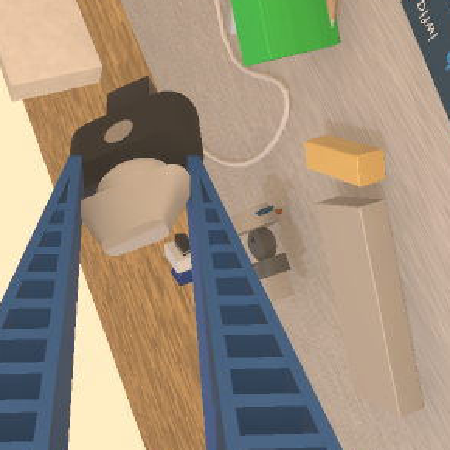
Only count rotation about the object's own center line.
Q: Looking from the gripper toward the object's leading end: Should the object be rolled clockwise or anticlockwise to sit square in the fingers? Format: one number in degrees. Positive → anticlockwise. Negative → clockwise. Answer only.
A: -27

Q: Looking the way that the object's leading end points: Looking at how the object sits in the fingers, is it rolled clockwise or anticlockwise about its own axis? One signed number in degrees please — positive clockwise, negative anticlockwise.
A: -27
